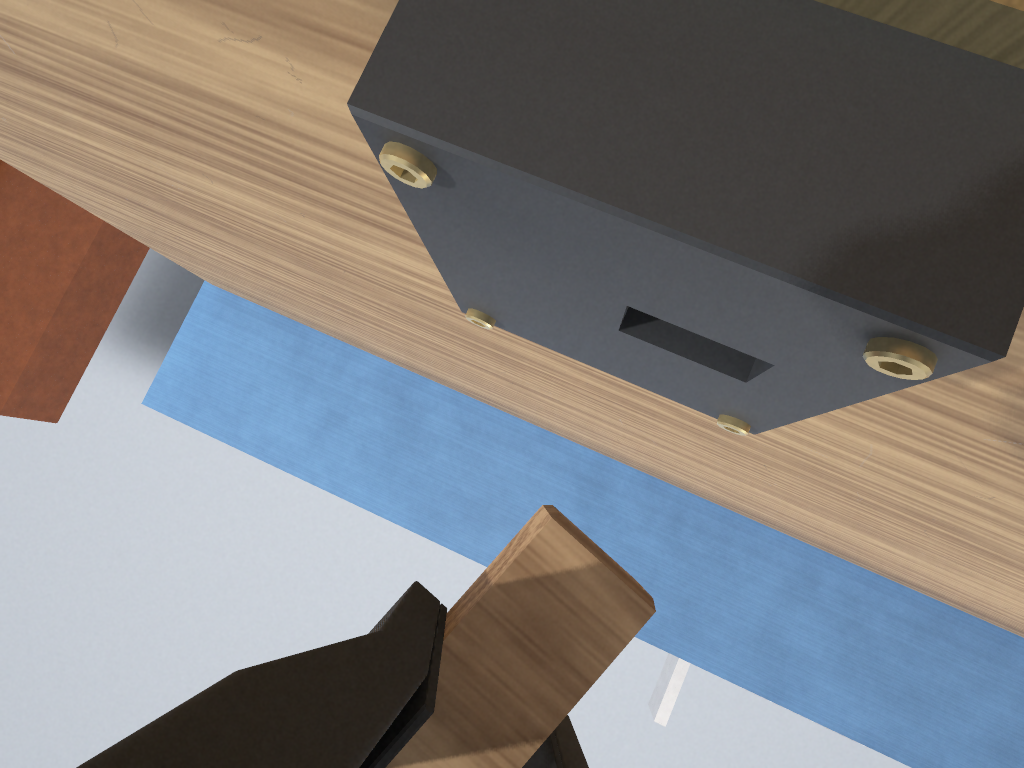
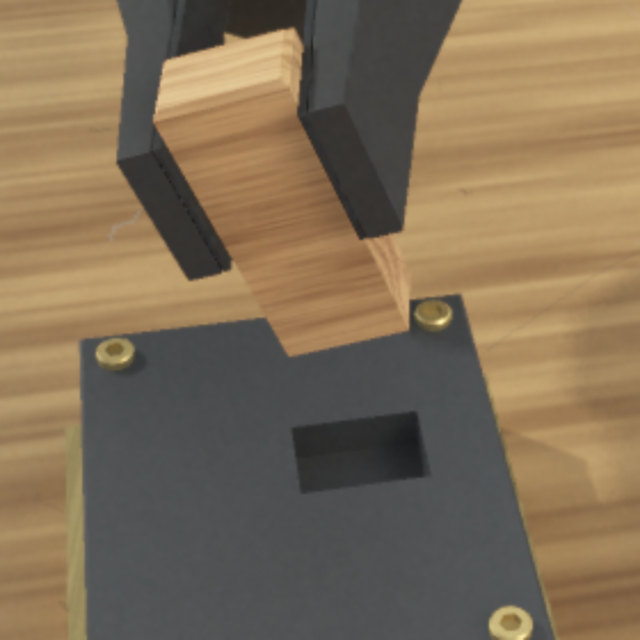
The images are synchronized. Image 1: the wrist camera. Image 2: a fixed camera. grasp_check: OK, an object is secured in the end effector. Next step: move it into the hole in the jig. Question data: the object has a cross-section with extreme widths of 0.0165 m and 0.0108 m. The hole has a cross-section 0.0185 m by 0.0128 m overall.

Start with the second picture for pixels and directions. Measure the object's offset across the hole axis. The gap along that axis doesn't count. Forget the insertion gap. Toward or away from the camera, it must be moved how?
Away from the camera
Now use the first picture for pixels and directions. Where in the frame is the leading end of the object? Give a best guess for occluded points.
(600, 549)
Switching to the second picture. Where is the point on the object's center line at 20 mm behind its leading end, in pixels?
(297, 213)
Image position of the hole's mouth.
(360, 451)
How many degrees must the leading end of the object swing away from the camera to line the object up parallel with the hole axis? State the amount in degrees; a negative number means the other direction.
-2
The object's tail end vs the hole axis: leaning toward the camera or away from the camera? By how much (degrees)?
Toward, 2 degrees
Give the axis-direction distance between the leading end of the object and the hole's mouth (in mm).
28 mm
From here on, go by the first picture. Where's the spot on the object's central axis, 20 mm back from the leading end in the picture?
(493, 671)
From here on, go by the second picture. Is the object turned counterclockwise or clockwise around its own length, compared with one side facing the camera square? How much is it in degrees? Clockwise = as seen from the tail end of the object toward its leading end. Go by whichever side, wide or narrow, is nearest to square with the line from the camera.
Clockwise, 22 degrees
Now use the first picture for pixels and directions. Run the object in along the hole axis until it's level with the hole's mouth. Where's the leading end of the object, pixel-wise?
(684, 347)
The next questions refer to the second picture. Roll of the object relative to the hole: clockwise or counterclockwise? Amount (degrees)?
Clockwise, 10 degrees
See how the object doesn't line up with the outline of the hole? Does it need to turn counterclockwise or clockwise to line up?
counterclockwise
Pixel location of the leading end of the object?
(352, 317)
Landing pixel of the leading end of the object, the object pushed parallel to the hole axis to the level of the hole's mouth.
(359, 460)
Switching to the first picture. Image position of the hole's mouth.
(689, 346)
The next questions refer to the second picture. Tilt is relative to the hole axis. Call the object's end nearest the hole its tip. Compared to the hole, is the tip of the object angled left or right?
Right.
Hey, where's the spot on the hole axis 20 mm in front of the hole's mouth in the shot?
(355, 352)
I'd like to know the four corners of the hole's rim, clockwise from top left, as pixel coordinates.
(291, 427), (416, 411), (431, 476), (300, 494)
